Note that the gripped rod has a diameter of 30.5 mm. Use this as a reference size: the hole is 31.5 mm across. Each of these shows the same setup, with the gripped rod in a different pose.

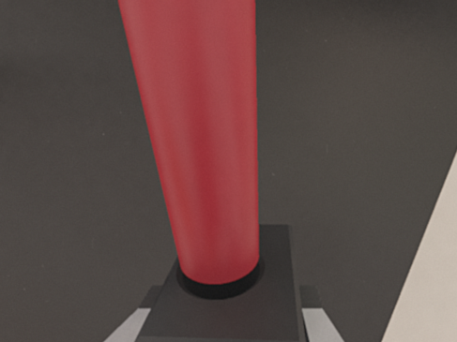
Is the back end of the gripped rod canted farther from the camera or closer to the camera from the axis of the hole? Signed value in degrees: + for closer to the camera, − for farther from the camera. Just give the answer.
0
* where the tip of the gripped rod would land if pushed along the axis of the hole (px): [221, 266]
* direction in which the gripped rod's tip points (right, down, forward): [0.00, 0.85, 0.53]

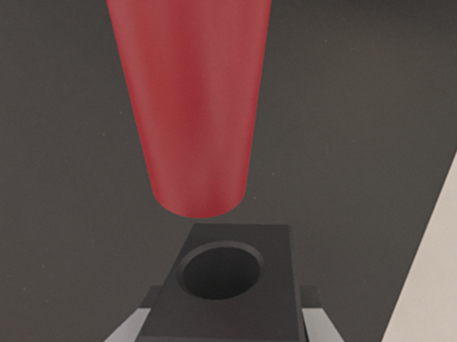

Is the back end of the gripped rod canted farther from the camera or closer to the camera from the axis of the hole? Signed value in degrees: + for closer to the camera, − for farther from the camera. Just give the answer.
19
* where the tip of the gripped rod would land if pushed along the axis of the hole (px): [211, 261]
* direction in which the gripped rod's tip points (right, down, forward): [-0.15, 0.63, 0.76]

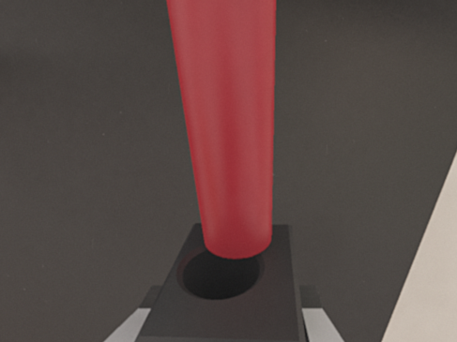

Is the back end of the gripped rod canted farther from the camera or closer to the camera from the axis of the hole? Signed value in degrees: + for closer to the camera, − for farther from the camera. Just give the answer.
0
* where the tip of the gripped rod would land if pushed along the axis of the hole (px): [238, 240]
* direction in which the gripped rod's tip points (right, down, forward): [0.00, 0.85, 0.53]

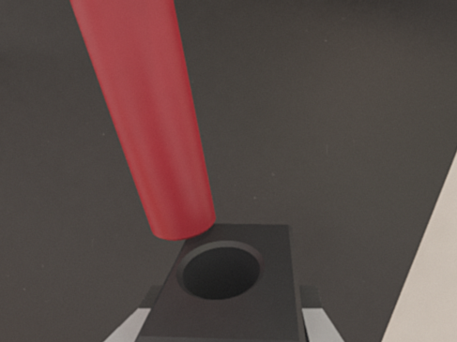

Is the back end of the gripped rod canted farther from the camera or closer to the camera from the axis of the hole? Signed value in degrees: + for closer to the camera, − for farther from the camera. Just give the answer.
-3
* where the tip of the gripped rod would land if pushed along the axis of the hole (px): [186, 229]
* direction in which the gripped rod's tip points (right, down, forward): [0.08, 0.86, 0.51]

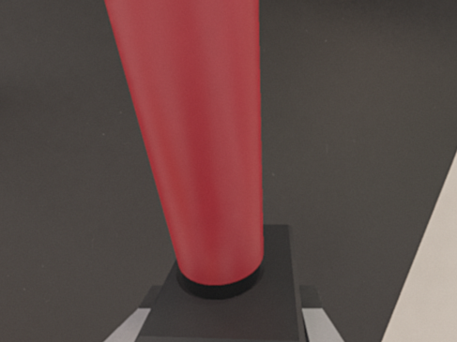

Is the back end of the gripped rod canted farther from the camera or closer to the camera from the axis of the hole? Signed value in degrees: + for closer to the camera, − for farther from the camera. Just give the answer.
2
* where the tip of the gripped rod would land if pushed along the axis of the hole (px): [224, 275]
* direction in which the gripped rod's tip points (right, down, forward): [0.02, 0.83, 0.56]

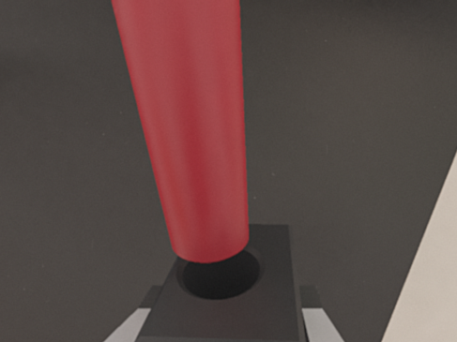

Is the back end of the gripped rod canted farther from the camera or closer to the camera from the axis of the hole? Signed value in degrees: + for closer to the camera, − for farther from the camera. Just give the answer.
0
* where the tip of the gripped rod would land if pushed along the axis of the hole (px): [213, 256]
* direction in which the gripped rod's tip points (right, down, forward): [0.00, 0.85, 0.53]
